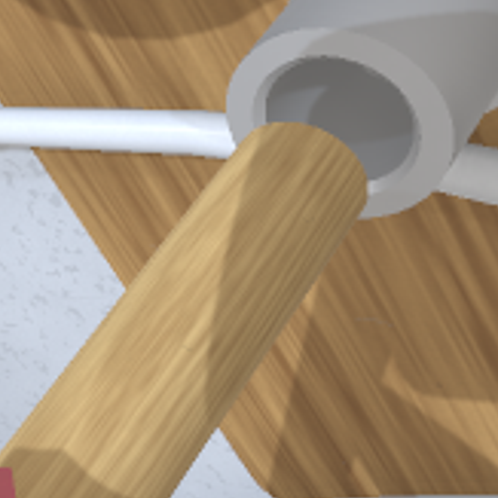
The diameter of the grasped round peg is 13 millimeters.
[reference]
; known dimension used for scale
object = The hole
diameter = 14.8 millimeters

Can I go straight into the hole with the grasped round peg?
Not yet. Move the grasped round peg 0.9 mm away from the camera. Then slide it straight in.
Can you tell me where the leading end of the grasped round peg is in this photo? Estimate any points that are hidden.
(303, 172)
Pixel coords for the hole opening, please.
(332, 129)
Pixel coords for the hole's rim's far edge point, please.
(299, 174)
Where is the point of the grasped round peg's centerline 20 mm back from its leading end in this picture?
(203, 311)
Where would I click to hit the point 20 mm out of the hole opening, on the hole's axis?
(238, 258)
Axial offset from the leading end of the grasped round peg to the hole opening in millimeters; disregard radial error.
7.8 mm
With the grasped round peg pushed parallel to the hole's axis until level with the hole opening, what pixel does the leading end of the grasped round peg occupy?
(338, 124)
